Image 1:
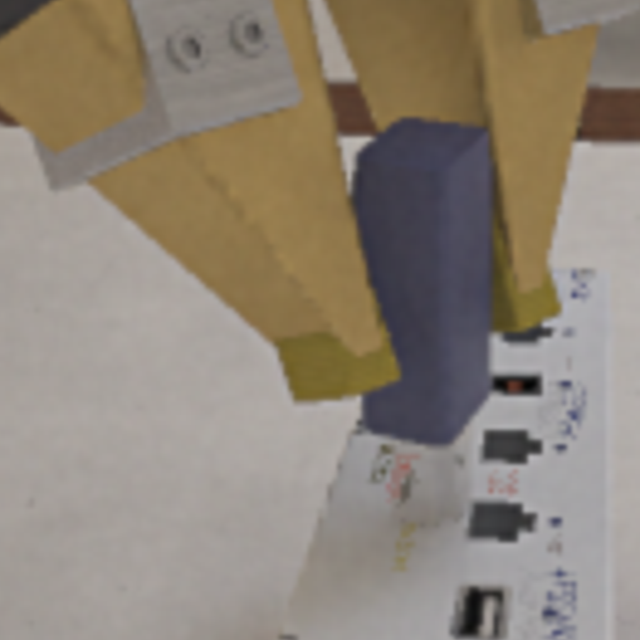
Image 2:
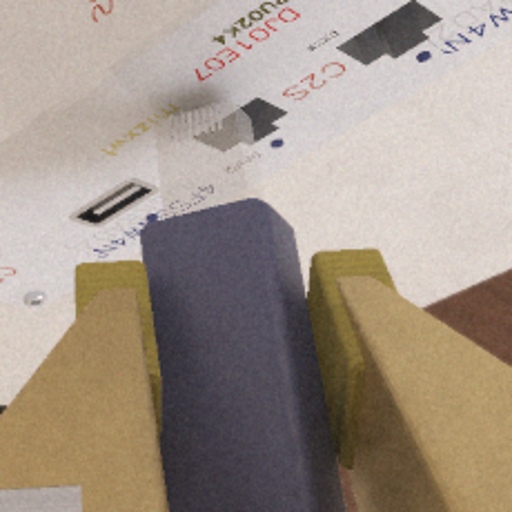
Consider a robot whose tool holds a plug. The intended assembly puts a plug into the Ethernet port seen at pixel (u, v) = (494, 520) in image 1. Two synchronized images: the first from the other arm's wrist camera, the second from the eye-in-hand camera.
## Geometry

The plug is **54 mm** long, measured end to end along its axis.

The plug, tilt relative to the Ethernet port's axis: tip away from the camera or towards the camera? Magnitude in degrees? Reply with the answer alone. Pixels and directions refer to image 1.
7° away
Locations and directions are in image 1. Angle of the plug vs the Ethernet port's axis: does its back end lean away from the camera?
No
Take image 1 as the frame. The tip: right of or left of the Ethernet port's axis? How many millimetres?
9.4 mm left
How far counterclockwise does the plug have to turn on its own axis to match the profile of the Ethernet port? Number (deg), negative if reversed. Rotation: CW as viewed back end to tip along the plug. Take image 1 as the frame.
17
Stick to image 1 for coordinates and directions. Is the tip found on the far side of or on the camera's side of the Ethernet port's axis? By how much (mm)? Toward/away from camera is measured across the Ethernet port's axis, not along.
1.0 mm to the far side
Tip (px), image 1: x=429, y=504
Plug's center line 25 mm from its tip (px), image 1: x=426, y=350
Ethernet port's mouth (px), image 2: x=240, y=125
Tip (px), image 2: x=201, y=118
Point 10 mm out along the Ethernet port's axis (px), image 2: x=258, y=189
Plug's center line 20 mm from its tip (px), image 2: x=222, y=266
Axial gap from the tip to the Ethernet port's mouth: 2.1 mm
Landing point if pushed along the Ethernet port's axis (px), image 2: x=198, y=105
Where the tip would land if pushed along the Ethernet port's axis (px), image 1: x=429, y=517
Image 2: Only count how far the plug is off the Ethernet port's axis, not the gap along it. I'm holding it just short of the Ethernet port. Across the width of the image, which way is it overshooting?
To the left.
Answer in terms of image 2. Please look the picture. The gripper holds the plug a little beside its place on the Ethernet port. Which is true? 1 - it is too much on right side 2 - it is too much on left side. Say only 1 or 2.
2
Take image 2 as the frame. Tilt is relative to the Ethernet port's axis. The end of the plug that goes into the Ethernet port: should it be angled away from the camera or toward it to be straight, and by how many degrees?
Away from the camera, 4°
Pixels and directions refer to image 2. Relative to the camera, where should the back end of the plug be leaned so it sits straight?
Toward the camera
